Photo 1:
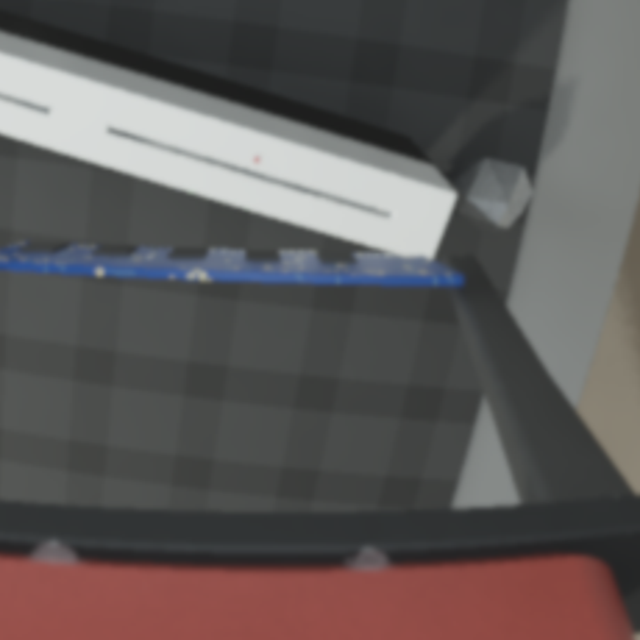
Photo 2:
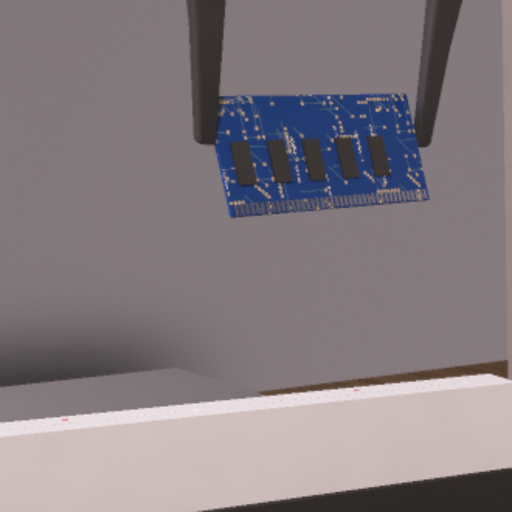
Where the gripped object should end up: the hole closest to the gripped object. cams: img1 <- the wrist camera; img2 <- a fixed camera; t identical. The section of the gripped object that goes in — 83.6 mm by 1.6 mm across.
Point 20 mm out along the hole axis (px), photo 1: (253, 193)

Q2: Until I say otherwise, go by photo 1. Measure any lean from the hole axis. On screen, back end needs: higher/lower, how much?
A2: Lower, 14.4°
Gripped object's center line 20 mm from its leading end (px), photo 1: (218, 263)
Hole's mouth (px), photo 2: (360, 392)
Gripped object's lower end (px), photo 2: (336, 208)
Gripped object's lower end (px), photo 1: (222, 253)
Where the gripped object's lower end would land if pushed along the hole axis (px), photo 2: (343, 395)
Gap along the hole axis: 66.0 mm

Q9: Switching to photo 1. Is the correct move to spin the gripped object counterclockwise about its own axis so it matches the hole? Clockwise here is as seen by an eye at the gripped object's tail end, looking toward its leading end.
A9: No

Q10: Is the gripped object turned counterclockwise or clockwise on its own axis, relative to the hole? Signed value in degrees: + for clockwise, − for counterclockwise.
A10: -16.1

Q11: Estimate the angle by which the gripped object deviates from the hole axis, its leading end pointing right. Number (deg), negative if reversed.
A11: 1.9

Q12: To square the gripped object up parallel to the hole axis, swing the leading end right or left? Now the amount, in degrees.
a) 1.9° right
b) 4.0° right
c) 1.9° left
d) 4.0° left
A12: c
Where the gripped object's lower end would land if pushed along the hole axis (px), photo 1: (225, 173)
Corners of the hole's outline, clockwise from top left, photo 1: (113, 127), (388, 211), (386, 218), (111, 134)
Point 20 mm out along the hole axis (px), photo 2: (358, 337)

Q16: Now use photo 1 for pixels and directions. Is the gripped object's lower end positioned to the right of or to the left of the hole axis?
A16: Left

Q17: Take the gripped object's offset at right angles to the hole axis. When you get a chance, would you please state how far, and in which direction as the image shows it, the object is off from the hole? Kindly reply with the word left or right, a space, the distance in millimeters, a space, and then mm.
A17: left 7.5 mm
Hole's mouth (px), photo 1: (252, 173)
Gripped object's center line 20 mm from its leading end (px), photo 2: (324, 151)

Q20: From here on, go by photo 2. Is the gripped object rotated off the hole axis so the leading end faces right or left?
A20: Right
